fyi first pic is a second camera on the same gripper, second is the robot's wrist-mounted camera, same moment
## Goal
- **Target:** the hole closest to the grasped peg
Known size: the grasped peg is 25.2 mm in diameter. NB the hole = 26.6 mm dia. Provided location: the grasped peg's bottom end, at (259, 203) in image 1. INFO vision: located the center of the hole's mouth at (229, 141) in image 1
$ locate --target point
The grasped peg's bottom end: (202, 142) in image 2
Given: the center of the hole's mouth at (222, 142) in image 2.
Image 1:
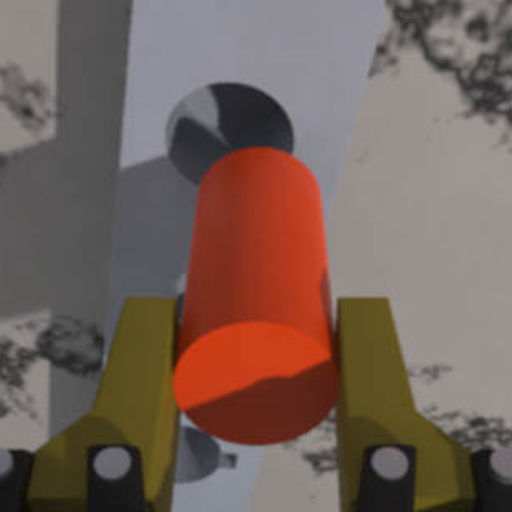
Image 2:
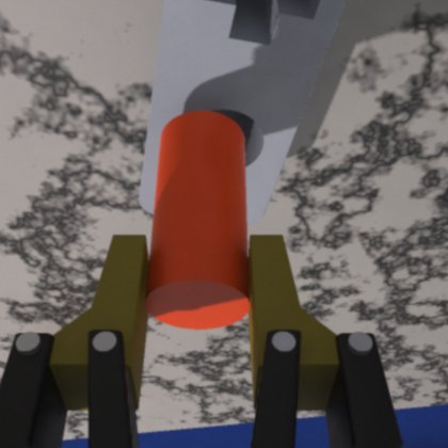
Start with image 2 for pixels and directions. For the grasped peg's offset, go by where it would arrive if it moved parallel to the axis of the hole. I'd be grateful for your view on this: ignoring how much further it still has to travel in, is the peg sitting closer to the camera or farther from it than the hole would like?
closer

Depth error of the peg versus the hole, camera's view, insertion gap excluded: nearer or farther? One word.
nearer

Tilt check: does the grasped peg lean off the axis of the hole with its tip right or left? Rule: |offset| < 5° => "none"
none

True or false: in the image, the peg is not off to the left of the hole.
False

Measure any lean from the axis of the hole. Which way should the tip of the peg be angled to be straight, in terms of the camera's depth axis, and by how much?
Away from the camera, 5.1°

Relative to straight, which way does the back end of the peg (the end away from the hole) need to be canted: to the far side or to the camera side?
Camera side
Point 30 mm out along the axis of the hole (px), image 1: (223, 229)
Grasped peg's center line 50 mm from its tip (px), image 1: (256, 366)
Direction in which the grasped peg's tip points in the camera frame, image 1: [-0.01, -0.58, 0.81]
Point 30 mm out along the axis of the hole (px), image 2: (223, 211)
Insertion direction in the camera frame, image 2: [0.01, -0.75, 0.66]
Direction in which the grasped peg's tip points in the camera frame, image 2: [0.01, -0.81, 0.59]
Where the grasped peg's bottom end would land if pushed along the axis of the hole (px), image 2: (203, 121)
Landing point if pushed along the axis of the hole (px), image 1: (260, 176)

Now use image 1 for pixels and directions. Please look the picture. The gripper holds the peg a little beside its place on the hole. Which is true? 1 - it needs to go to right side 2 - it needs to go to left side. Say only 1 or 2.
2

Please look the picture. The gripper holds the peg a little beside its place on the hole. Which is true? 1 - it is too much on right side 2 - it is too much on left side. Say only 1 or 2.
1

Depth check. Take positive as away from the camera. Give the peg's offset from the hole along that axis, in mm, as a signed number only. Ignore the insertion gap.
+8

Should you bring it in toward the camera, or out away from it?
In toward the camera
